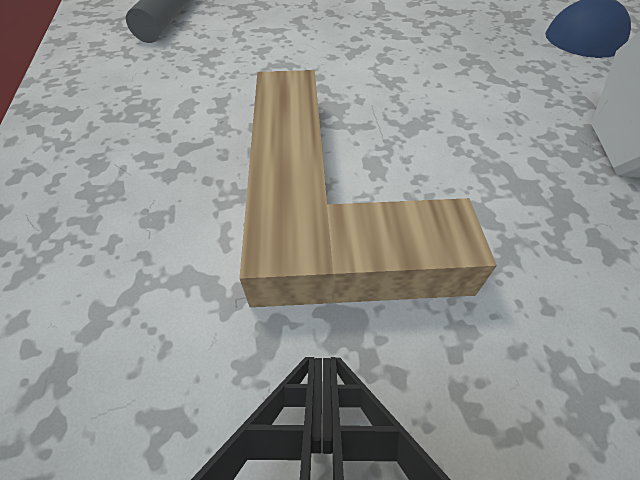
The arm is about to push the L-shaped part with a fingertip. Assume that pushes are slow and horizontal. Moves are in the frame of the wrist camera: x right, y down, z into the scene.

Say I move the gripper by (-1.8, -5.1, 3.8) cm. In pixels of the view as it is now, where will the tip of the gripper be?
(276, 200)

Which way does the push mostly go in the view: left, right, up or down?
up

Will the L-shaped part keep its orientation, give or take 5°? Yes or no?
No
